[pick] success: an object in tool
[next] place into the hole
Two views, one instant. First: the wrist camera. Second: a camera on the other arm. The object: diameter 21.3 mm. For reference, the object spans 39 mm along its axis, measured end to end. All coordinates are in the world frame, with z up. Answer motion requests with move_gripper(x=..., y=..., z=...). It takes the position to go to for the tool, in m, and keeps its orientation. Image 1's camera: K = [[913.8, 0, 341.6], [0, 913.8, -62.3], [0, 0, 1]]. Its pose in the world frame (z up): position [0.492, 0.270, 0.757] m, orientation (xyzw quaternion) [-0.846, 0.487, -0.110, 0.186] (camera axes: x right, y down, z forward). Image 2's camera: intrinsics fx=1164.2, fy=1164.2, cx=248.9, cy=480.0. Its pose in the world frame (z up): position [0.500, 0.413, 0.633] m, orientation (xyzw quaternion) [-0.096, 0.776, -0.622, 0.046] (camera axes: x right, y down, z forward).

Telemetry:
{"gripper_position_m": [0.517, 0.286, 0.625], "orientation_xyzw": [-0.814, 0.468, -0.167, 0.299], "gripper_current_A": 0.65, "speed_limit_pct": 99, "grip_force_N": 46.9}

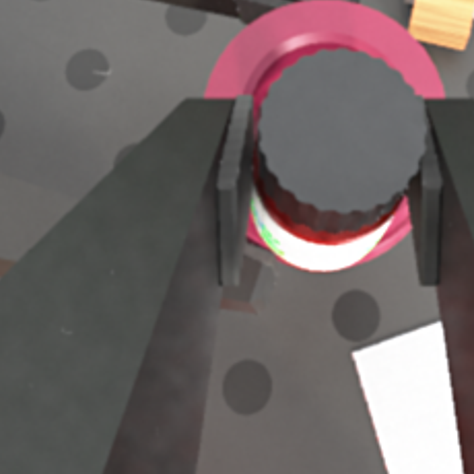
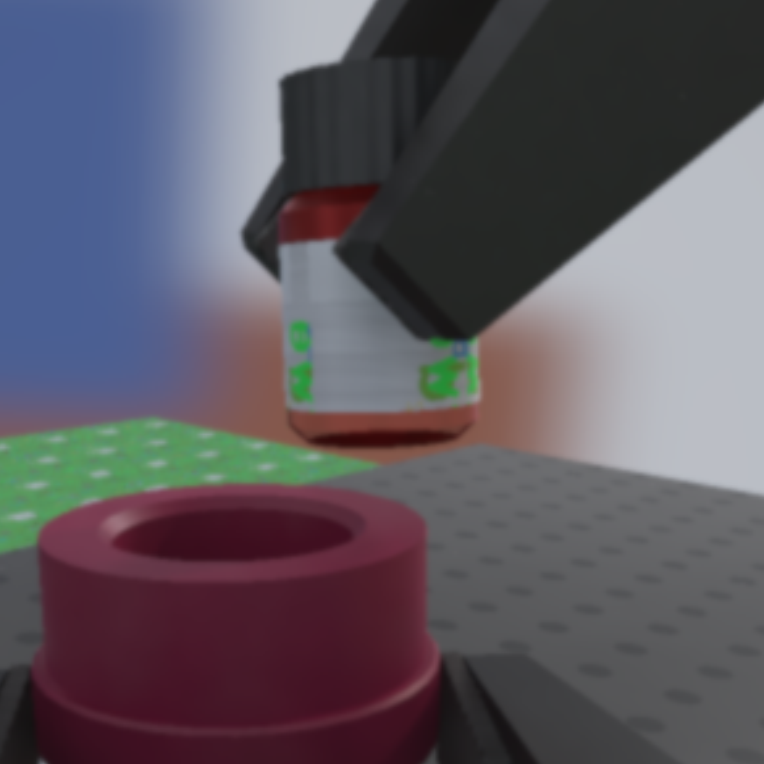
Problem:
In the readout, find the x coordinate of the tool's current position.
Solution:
0.517

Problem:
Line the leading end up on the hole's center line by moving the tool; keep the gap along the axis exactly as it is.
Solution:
move_gripper(x=0.533, y=0.294, z=0.624)

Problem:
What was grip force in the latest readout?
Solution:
46.9 N
